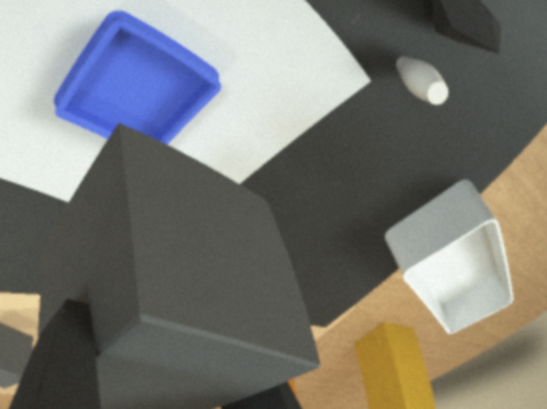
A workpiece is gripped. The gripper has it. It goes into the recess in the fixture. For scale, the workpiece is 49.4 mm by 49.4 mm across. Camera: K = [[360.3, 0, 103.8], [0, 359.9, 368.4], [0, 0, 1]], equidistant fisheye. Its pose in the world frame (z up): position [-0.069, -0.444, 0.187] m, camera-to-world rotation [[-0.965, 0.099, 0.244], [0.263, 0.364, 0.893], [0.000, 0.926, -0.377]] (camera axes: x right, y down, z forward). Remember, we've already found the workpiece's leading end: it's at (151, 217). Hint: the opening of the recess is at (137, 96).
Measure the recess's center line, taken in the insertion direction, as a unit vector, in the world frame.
[0.00, 0.00, -1.00]

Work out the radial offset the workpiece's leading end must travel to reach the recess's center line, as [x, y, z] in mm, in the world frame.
[-1.3, 0.1, 0.0]

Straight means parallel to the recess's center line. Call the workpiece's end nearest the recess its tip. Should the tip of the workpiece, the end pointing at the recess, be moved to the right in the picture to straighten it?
Yes

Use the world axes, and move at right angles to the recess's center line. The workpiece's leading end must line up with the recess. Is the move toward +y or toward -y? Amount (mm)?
0.1 mm +y

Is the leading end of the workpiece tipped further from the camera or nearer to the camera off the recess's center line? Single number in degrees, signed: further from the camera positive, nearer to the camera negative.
-1

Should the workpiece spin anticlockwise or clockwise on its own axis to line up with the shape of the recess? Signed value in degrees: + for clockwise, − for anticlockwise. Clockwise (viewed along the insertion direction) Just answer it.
3

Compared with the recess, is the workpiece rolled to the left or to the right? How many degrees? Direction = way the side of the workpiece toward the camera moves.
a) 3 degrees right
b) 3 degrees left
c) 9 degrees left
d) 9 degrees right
b
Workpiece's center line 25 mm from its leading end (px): (161, 286)
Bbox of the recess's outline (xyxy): [63, 29, 212, 153]
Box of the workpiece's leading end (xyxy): [46, 124, 262, 279]
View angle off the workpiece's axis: 46 degrees
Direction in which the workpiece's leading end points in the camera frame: [-0.03, -0.93, 0.36]
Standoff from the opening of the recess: 87.2 mm
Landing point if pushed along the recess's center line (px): (134, 96)
